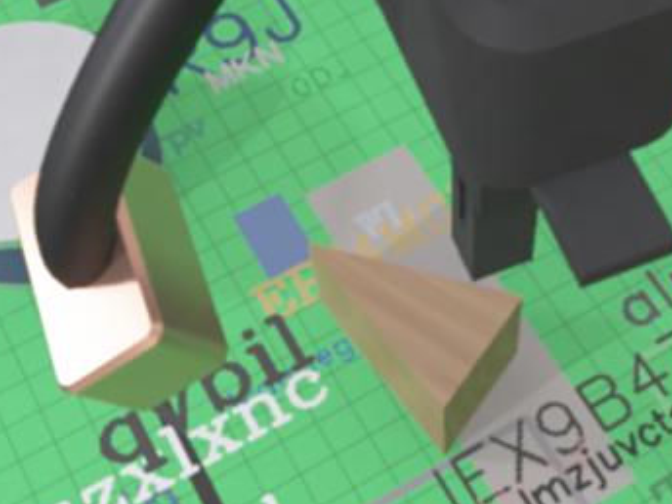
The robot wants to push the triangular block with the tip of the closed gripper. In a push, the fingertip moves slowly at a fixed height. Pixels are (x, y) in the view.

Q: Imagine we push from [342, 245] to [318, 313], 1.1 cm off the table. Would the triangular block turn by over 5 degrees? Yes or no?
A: Yes
